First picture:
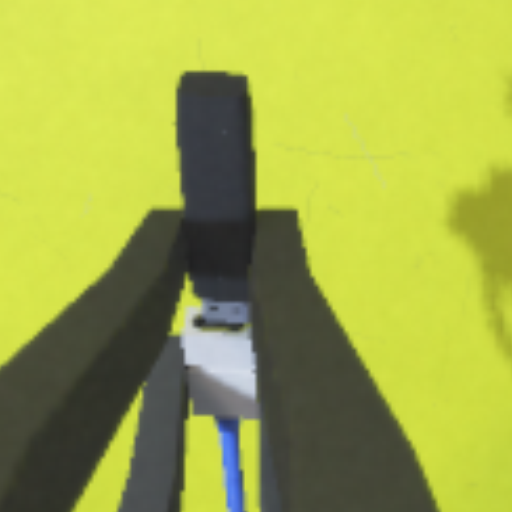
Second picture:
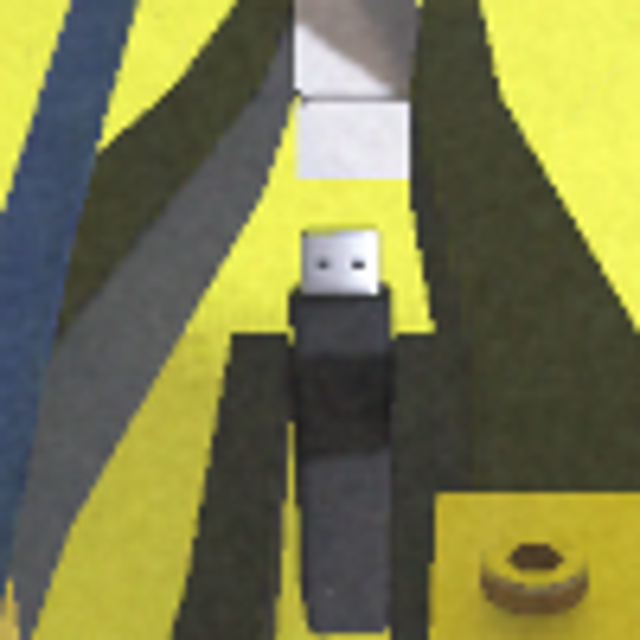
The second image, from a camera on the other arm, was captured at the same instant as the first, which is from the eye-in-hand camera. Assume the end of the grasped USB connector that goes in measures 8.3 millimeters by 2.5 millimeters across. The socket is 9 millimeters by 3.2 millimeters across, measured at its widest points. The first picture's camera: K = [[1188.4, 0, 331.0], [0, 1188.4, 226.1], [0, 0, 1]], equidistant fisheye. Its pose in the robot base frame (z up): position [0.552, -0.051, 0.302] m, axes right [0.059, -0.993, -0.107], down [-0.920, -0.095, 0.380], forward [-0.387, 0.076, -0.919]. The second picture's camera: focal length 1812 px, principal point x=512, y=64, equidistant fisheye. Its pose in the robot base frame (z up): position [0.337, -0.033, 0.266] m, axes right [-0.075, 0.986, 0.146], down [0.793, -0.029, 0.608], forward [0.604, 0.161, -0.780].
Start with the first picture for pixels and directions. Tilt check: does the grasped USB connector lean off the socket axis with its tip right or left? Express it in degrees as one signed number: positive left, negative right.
0
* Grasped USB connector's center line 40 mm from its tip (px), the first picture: x=215, y=128
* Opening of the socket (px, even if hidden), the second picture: x=357, y=168
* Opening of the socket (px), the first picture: x=220, y=323
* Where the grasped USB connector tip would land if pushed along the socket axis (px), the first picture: x=229, y=338
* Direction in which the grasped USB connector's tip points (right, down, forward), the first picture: [-0.02, 0.72, 0.69]
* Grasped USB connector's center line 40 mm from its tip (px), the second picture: x=347, y=562

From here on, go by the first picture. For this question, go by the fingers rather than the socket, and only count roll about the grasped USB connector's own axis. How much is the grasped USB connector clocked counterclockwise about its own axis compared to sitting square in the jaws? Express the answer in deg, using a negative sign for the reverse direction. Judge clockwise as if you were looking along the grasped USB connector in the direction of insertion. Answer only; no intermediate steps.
-6
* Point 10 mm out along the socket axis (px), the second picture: x=358, y=258

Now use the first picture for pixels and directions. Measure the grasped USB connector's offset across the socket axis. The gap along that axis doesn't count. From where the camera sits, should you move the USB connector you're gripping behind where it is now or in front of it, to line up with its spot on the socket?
Behind

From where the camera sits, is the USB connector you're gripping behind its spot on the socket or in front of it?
In front
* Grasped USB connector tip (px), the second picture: x=339, y=228
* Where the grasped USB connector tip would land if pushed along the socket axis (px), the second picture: x=339, y=179

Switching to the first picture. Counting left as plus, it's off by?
-1.3 mm

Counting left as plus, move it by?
1.3 mm
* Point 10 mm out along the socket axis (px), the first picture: x=217, y=282
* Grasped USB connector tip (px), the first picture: x=227, y=317

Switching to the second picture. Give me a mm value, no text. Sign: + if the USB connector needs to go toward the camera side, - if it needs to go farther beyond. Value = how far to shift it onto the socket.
-3.4
